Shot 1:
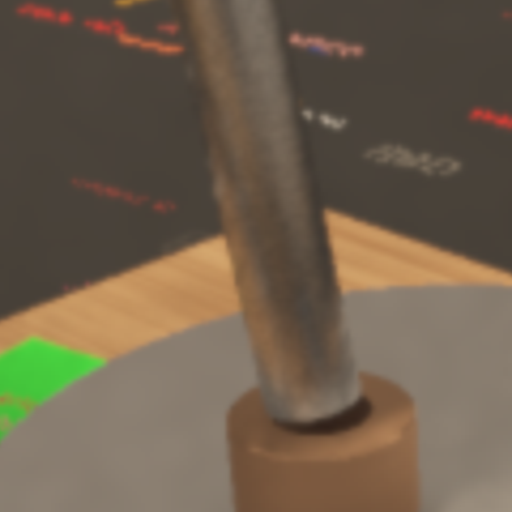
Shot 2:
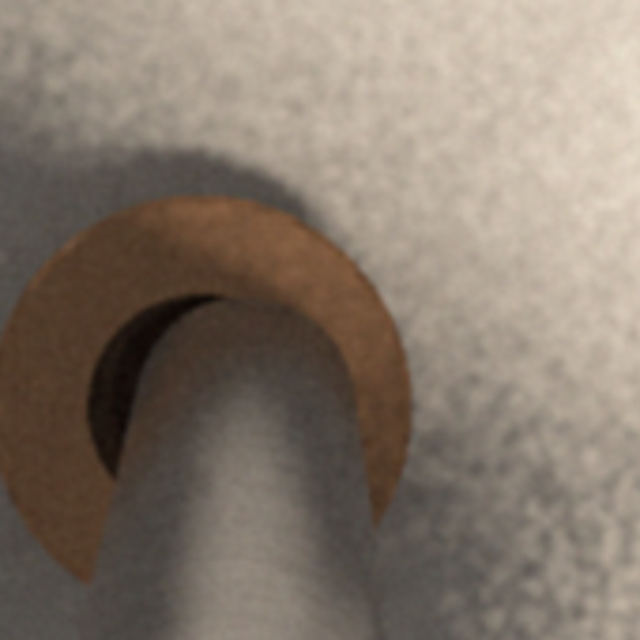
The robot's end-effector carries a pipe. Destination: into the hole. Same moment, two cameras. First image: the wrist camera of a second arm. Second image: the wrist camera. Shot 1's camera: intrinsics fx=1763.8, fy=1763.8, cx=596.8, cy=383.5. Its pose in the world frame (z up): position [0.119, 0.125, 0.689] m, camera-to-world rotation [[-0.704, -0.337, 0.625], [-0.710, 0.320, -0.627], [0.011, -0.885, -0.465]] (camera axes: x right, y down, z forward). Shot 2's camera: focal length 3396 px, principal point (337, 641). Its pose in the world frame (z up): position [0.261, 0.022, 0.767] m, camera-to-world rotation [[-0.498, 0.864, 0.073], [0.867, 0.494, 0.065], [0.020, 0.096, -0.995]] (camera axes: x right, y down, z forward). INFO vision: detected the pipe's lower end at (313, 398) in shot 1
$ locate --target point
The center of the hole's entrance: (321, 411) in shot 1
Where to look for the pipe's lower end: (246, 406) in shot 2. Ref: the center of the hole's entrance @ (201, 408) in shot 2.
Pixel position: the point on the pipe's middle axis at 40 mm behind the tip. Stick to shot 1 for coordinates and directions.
(237, 53)

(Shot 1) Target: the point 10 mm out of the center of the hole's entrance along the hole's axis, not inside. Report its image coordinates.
(315, 332)

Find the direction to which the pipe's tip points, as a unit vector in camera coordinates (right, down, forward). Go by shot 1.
[0.13, 0.90, 0.43]

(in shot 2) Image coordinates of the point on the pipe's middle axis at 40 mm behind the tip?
(237, 581)

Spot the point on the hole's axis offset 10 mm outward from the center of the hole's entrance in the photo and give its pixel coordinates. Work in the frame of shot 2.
(196, 414)

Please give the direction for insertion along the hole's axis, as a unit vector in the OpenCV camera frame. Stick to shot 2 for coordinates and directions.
[-0.02, -0.10, 1.00]

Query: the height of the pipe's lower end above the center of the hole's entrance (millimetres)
2.9 mm

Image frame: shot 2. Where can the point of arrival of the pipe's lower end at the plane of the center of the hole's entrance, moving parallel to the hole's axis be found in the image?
(246, 405)

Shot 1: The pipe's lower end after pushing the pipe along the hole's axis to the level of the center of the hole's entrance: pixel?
(314, 420)

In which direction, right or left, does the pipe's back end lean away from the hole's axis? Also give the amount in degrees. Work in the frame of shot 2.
0 deg

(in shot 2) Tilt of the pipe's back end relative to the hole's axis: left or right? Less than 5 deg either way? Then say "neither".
neither

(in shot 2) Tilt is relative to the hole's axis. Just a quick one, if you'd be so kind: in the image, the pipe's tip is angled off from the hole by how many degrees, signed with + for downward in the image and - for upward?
-8°

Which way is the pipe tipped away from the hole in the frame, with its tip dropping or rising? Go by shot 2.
rising

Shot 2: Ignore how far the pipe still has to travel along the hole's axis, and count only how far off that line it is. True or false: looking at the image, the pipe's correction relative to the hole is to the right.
False

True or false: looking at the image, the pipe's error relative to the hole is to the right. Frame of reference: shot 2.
True
